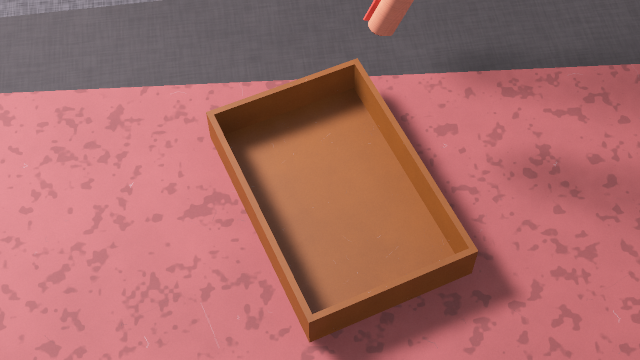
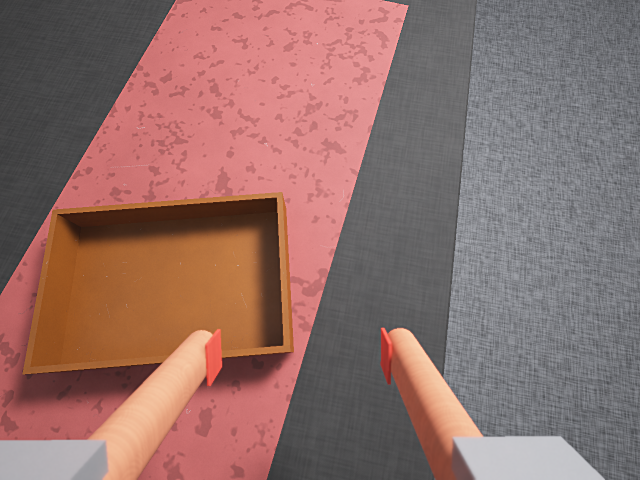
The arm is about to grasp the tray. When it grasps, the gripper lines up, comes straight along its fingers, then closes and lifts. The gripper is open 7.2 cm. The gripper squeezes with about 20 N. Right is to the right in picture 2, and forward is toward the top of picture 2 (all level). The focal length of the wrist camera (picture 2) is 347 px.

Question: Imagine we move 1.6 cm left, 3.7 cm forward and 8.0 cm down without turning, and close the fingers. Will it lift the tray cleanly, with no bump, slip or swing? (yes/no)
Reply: yes

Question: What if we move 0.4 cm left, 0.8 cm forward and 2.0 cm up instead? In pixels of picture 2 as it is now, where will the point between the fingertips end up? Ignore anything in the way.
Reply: [287, 324]

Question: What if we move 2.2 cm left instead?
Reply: [251, 347]
